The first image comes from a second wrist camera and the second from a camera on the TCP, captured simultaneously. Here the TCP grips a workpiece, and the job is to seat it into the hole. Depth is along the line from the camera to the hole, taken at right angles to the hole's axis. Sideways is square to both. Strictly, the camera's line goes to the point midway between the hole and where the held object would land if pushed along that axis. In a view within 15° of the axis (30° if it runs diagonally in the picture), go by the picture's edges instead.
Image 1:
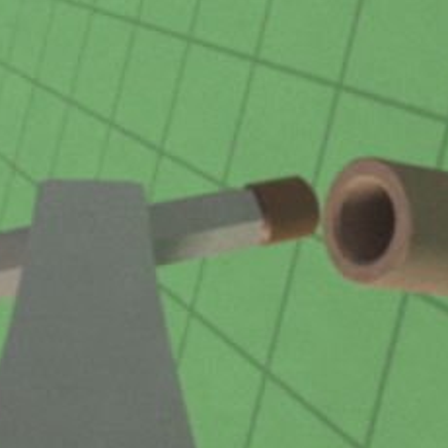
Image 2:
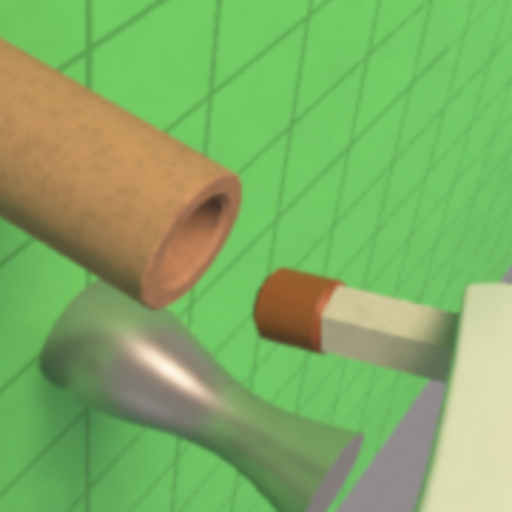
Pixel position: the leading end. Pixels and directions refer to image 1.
[306, 204]
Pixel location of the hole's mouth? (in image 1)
[362, 219]
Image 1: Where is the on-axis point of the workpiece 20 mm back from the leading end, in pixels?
[191, 227]
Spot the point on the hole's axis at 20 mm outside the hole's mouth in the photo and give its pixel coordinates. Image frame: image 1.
[265, 204]
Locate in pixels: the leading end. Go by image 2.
[269, 302]
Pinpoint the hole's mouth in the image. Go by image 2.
[195, 241]
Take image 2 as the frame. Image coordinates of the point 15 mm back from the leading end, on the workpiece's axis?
[369, 327]
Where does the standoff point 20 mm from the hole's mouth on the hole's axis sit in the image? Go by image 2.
[319, 315]
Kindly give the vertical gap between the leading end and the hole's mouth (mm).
13
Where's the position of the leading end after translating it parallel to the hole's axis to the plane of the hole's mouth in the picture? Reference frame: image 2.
[189, 253]
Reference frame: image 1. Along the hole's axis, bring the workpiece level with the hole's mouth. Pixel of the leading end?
[370, 214]
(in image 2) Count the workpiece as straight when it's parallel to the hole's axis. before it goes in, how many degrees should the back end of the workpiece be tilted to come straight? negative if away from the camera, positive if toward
-13°
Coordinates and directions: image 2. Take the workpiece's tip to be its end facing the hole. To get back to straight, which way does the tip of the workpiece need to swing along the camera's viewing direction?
Toward the camera
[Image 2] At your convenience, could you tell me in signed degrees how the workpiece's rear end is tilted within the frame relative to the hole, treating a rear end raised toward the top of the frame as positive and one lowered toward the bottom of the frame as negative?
+14°
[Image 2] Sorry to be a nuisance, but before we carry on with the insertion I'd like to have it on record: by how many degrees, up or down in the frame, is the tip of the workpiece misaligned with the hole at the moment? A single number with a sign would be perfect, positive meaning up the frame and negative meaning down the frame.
-14°
